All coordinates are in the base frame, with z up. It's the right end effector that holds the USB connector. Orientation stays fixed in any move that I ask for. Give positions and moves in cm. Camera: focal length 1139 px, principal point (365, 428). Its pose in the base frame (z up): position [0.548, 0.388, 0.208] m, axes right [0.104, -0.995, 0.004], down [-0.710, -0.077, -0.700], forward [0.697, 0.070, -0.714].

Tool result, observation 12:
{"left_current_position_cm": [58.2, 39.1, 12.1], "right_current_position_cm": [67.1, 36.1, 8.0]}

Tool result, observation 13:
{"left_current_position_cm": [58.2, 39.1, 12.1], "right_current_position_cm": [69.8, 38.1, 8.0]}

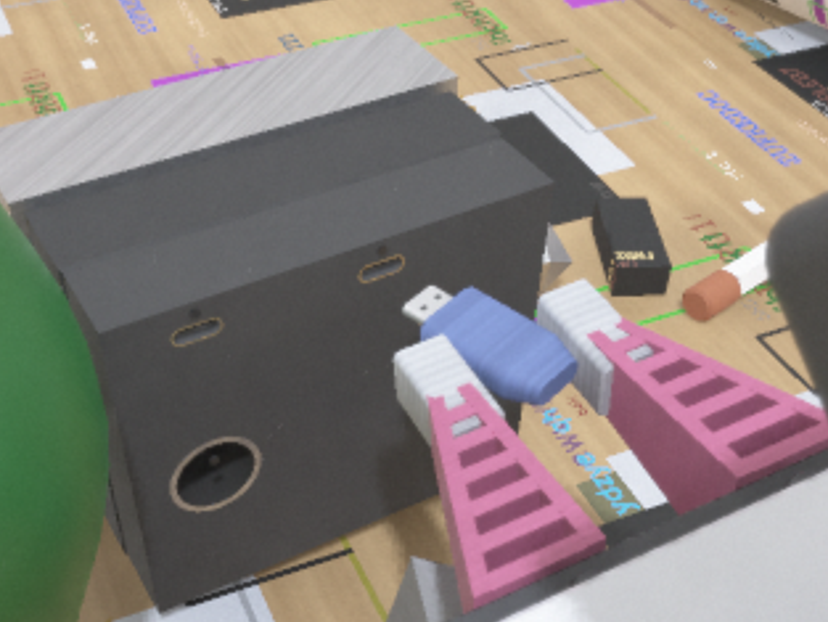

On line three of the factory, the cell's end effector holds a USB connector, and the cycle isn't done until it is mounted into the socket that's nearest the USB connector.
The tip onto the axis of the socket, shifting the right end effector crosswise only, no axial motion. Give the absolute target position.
[69.8, 38.1, 7.9]
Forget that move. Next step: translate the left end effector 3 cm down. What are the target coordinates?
[58.2, 39.1, 9.1]
